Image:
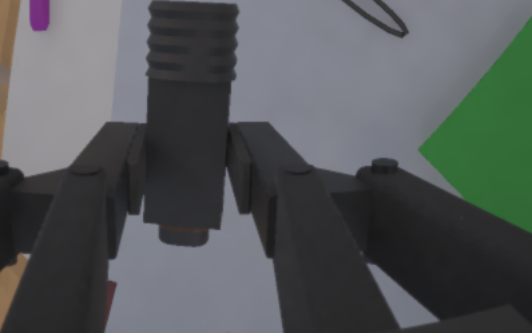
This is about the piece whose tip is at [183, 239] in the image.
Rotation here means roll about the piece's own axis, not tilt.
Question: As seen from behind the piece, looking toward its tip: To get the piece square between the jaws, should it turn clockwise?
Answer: No
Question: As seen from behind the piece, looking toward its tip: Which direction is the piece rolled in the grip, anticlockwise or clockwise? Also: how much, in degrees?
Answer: Clockwise, 8 deg
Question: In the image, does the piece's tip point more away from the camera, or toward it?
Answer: Away
